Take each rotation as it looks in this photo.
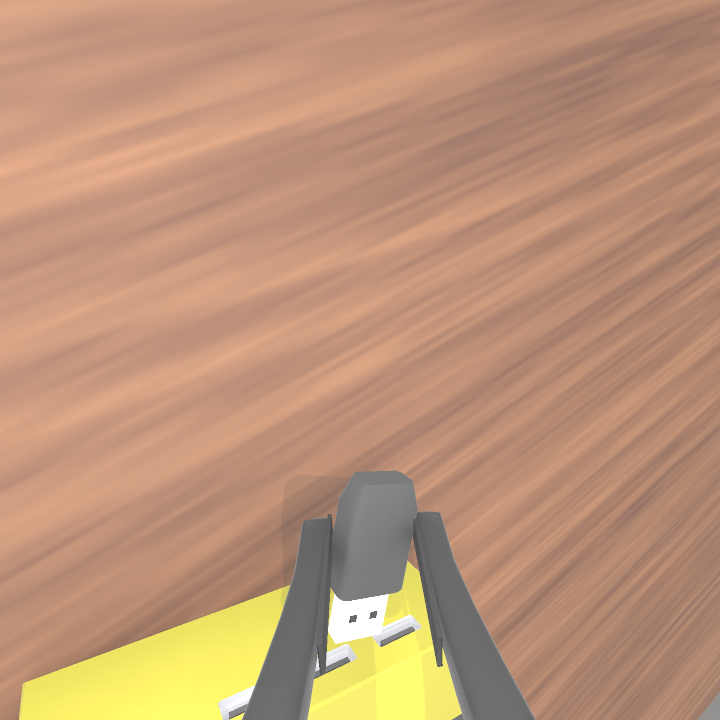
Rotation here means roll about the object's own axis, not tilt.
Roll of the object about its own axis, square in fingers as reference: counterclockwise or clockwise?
Counterclockwise
